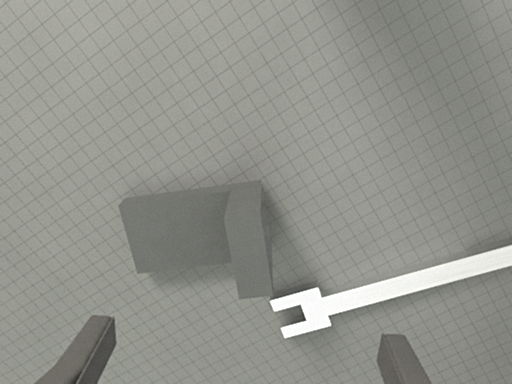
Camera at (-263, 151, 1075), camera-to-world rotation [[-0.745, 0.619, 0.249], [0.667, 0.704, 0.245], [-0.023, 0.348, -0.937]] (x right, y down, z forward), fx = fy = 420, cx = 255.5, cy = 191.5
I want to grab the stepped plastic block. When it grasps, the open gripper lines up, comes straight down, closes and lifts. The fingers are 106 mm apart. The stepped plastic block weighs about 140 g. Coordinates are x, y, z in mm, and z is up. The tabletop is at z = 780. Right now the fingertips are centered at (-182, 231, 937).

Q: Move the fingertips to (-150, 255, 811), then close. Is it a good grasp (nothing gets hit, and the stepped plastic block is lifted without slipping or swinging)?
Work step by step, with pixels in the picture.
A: Open fingertips: (169, 259) and (317, 268)
Their height above the table: 31 mm
Way in: clear.
The fingers overlap it by 33 mm from their tips.
Width at the pads: 24 mm
Once gripped, the pads press on it about 5° from head-on.
Weight: about 140 g
Center of mass: (218, 232), 34 mm horizontally from the middle of where it's gripped
The pads can hold that.
Answer: Yes.

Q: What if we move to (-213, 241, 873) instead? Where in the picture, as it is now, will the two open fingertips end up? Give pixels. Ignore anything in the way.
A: (209, 232) and (408, 244)

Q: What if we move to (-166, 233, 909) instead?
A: (116, 313) and (339, 327)

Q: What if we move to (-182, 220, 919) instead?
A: (110, 288) and (353, 303)

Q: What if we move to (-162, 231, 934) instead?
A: (87, 350) and (339, 366)

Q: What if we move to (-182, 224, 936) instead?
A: (102, 317) and (367, 334)

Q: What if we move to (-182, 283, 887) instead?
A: (218, 329) and (412, 341)

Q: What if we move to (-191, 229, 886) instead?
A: (158, 252) and (366, 265)
